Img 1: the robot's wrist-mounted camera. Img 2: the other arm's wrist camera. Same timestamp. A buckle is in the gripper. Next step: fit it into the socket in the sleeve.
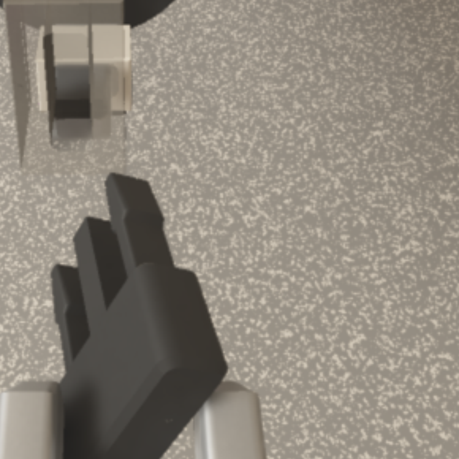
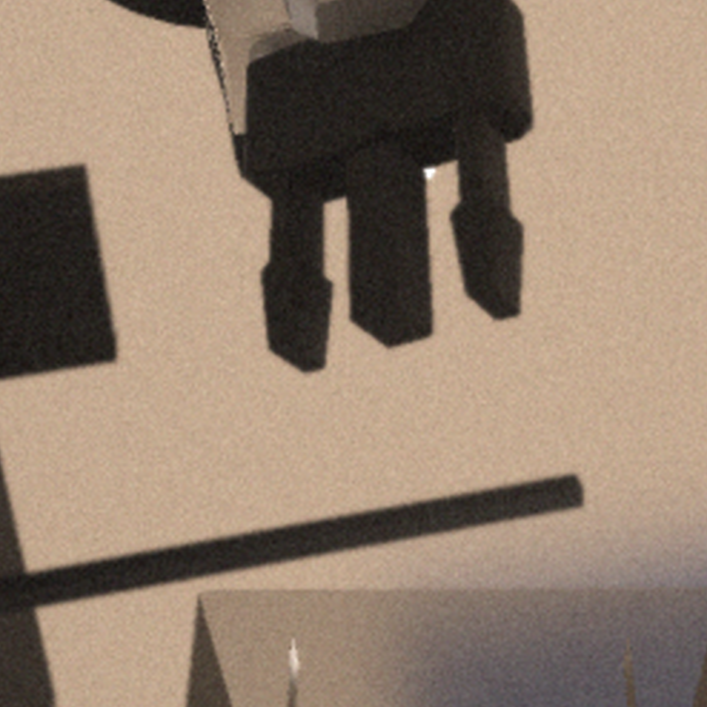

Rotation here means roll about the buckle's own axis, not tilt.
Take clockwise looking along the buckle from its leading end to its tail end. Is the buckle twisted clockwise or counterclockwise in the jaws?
Counterclockwise

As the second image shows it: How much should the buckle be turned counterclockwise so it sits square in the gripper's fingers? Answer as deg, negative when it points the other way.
-27
